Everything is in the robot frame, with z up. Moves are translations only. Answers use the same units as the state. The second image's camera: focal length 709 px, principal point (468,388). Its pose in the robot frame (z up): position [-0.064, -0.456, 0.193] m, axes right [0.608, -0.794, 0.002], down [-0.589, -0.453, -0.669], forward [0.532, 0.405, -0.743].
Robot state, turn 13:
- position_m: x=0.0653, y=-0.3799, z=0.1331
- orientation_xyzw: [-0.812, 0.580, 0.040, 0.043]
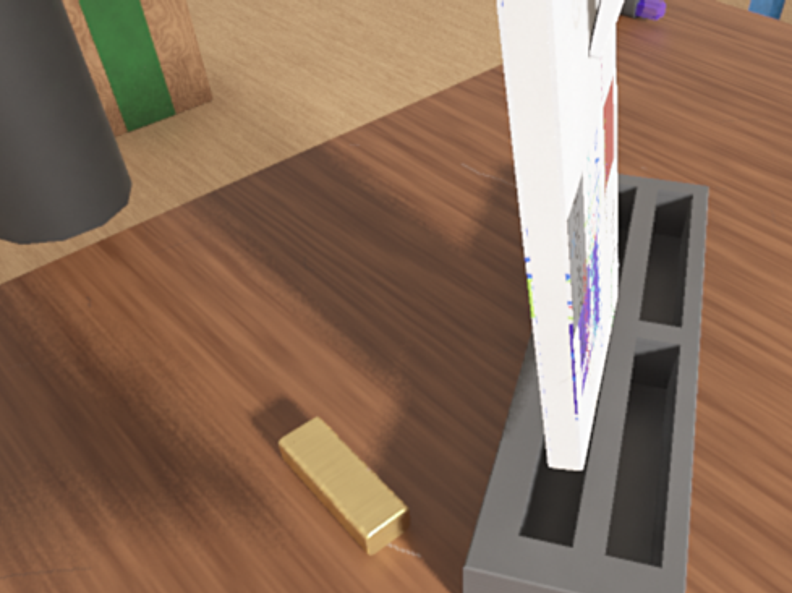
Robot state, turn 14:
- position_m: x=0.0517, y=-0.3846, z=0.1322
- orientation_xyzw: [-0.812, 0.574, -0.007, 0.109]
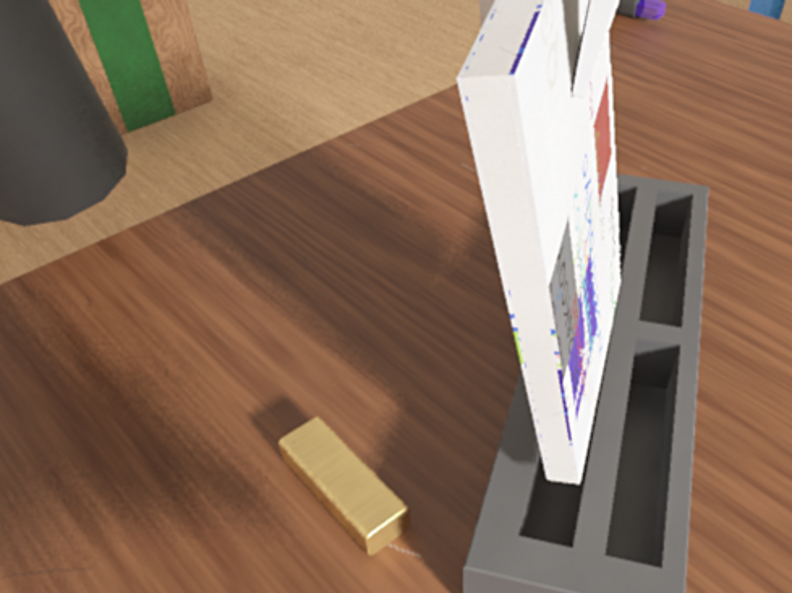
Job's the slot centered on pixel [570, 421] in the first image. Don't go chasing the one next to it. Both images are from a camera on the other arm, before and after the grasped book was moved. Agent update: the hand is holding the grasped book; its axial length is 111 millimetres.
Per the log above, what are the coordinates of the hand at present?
x=0.0517, y=-0.3846, z=0.1322
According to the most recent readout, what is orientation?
[-0.812, 0.574, -0.007, 0.109]
